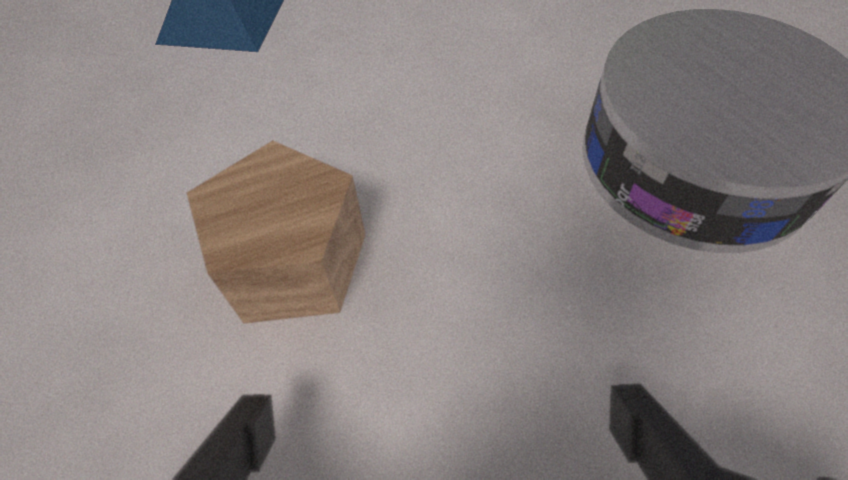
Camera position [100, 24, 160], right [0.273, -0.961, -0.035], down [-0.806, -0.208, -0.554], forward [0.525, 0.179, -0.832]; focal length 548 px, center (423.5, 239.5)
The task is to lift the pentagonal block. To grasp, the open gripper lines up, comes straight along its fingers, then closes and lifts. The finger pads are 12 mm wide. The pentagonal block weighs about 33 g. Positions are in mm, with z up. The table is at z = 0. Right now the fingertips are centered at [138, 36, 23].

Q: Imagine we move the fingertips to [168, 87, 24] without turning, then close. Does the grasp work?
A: Yes.

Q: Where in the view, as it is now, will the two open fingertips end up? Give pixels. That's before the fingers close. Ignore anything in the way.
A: [155, 270] and [438, 261]
